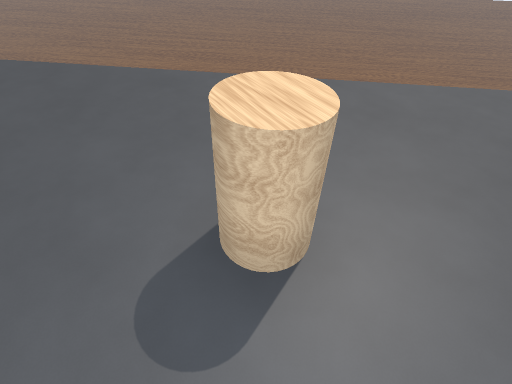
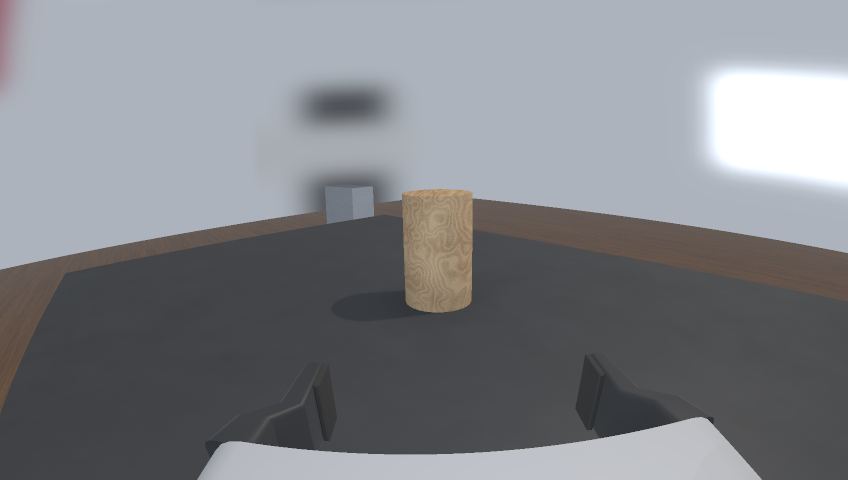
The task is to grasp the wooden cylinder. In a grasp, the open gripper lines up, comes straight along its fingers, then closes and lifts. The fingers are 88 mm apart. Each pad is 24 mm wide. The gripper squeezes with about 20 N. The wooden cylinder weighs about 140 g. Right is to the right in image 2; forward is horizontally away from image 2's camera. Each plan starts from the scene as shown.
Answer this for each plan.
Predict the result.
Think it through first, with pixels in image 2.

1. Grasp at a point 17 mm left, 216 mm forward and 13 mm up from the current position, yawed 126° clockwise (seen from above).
Open fingertips: (384, 240) and (446, 222)
Their height above the table: 59 mm
Way in: clear.
The fingers overlap it by 9 mm from their tips.
They meet a corner or a slope.
That's too steep for friction to hold.
Answer: It slips out as the fingers close.

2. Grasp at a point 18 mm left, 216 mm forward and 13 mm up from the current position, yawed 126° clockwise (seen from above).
Open fingertips: (382, 240) and (444, 222)
Their height above the table: 59 mm
Way in: clear.
The fingers overlap it by 8 mm from their tips.
They meet a corner or a slope.
That's too steep for friction to hold.
Answer: It slips out as the fingers close.

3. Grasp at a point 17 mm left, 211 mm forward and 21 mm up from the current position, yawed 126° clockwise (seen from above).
Open fingertips: (383, 230) and (446, 214)
Their height above the table: 68 mm
Way in: clear.
The fingers overlap it by 12 mm from their tips.
They meet a corner or a slope.
That's too steep for friction to hold.
Answer: It slips out as the fingers close.

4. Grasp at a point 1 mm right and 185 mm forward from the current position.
Open fingertips: (384, 255) and (495, 252)
Their height above the table: 46 mm
Way in: clear.
The fingers overlap it by 9 mm from their tips.
They meet a corner or a slope.
That's too steep for friction to hold.
Answer: It slips out as the fingers close.

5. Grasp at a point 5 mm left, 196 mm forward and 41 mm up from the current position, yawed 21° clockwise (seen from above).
Open fingertips: (382, 198) and (486, 201)
Their height above the table: 88 mm
Way in: clear.
The fingers overlap it by 19 mm from their tips.
Width at the pads: 52 mm
Once gripped, the pads press on it about 25° from head-on.
Weight: about 140 g
Center of mass: (438, 247)
The pads can hold that.
Answer: It's held firmly, and lifts cleanly.
